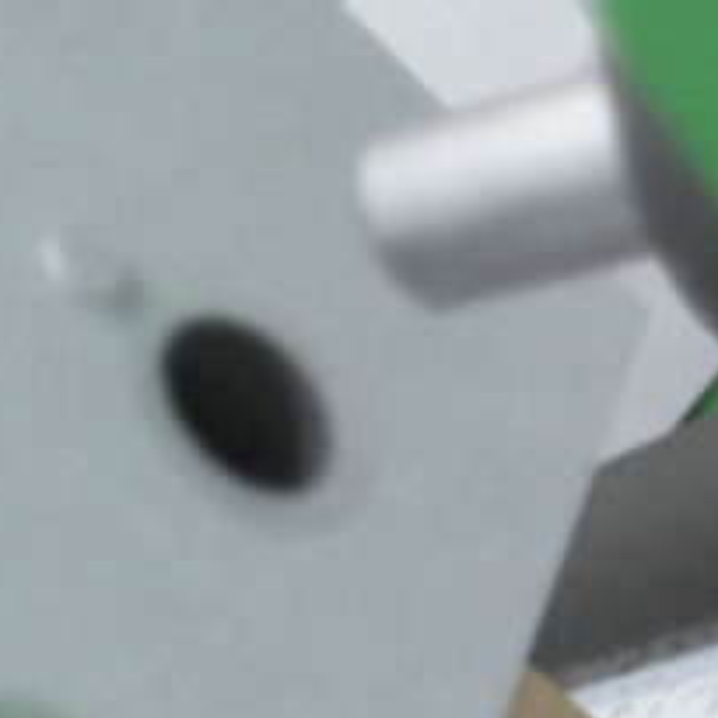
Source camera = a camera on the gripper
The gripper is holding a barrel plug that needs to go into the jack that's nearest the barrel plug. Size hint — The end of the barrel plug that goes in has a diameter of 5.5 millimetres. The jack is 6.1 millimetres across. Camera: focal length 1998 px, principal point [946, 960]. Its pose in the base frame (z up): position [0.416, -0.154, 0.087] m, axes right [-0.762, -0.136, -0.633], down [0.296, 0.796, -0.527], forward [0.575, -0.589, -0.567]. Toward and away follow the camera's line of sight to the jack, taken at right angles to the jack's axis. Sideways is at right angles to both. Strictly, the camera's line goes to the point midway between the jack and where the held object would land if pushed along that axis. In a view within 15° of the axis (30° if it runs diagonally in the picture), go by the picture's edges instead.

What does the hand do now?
Tilt the barrel plug's tail end 19° up in the image and 4° toward the camera, pivoting on its tip. Move the barrel plug 1.2 mm down in the image and 5.9 mm toward the camera. Then guide it straight in.

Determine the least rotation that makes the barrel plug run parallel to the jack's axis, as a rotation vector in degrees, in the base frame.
[0, 19, 1]

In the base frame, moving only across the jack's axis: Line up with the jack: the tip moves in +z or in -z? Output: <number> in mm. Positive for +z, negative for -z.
0.2

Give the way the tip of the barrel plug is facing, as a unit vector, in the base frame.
[0.94, -0.02, 0.33]

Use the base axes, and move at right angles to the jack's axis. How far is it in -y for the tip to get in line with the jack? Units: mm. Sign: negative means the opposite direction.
-6.0

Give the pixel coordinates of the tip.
[397, 226]

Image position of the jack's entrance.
[249, 406]

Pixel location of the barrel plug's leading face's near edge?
[370, 250]

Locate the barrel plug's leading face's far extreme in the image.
[423, 204]

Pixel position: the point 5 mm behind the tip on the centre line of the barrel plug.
[534, 189]

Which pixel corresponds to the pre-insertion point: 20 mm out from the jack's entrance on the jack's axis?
[704, 37]

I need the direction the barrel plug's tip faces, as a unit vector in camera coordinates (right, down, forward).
[-0.93, 0.09, 0.37]

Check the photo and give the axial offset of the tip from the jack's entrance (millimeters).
4.2

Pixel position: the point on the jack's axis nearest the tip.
[330, 341]

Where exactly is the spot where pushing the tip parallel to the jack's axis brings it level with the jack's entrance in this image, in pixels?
[318, 292]
